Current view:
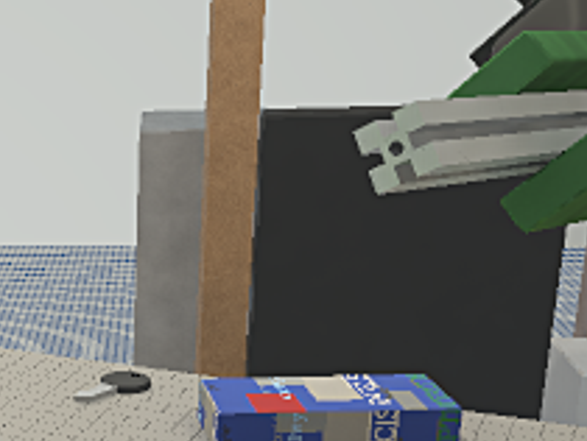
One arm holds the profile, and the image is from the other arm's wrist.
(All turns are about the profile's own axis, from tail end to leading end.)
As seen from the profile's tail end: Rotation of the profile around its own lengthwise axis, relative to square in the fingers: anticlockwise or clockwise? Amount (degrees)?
16 degrees anticlockwise

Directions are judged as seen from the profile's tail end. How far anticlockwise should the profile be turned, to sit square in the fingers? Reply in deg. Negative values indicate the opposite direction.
-16

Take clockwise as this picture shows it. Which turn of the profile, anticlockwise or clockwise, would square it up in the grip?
anticlockwise

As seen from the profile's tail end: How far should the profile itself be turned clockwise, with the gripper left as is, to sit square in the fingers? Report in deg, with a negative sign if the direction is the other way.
+16
